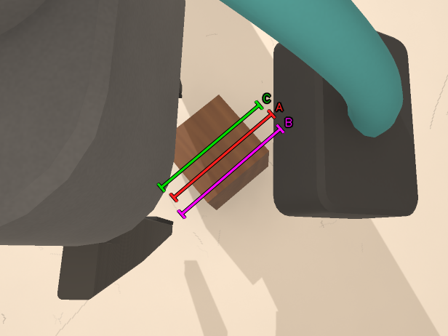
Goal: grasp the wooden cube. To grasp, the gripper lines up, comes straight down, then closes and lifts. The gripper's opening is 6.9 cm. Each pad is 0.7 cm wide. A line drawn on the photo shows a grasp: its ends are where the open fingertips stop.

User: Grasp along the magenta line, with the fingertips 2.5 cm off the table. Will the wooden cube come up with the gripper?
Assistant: Yes.
